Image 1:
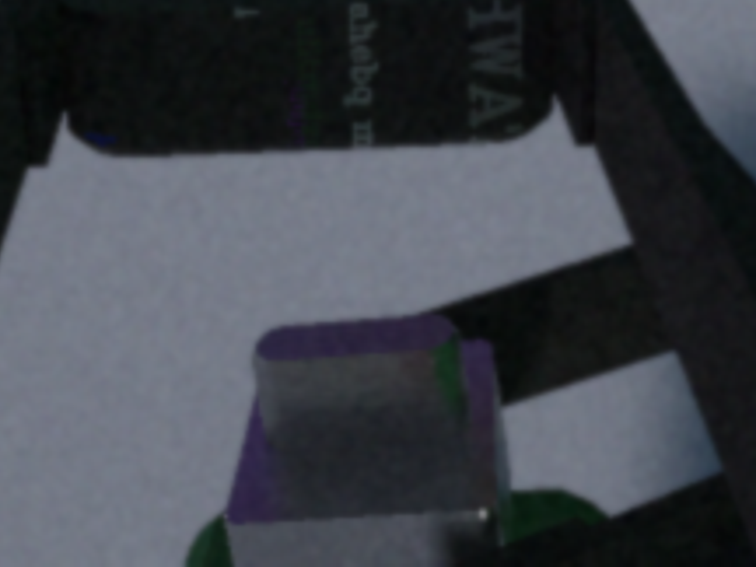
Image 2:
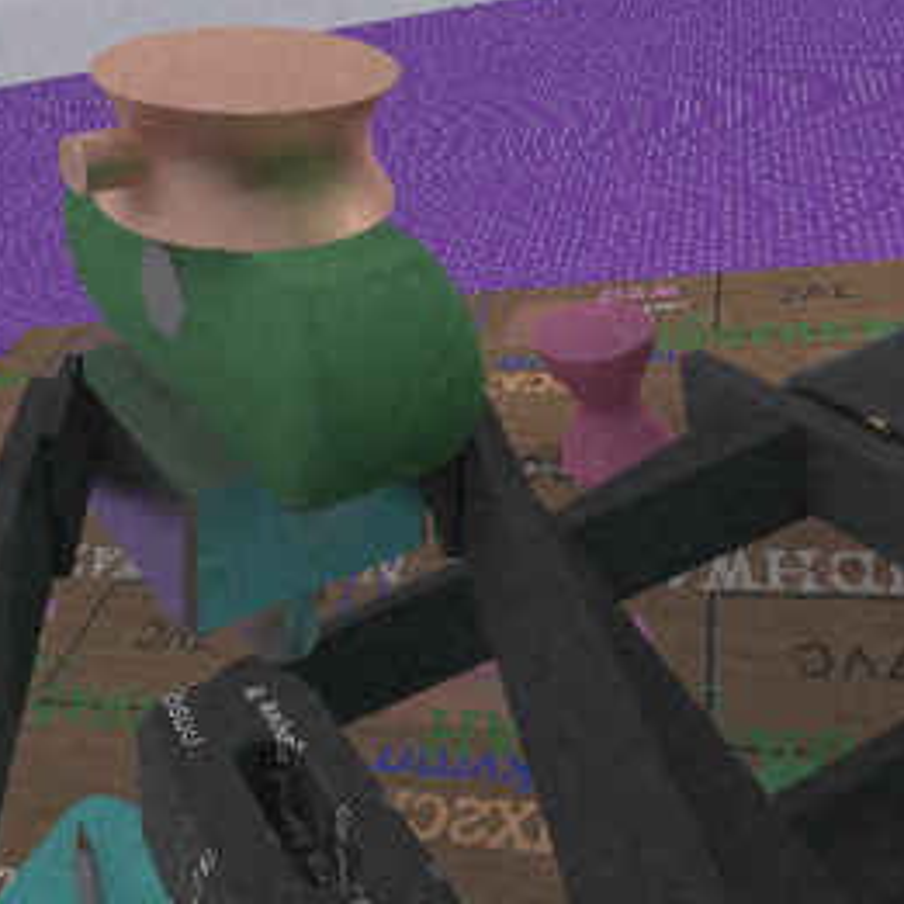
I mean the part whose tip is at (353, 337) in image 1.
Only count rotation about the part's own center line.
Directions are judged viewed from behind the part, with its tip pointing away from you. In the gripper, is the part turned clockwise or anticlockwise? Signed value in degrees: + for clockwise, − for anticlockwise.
-28

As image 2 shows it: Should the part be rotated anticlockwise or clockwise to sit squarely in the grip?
clockwise

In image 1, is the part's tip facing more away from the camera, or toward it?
toward

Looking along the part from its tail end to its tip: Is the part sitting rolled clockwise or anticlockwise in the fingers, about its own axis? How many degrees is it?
anticlockwise, 28°

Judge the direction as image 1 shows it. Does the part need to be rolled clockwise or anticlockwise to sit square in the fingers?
anticlockwise
